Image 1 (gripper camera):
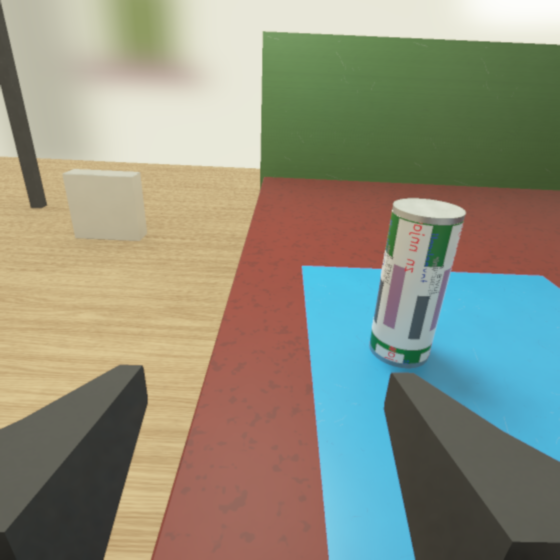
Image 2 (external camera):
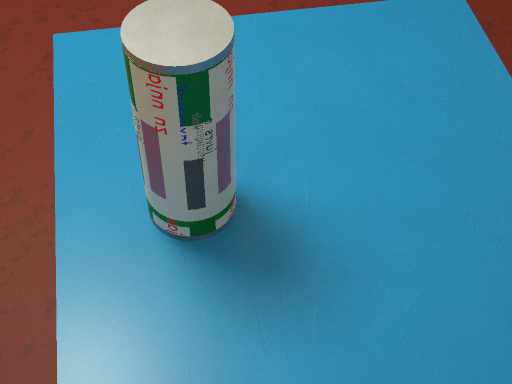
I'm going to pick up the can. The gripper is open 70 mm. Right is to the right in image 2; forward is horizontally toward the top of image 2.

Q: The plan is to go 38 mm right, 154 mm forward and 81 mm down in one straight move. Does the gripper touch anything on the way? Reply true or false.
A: false
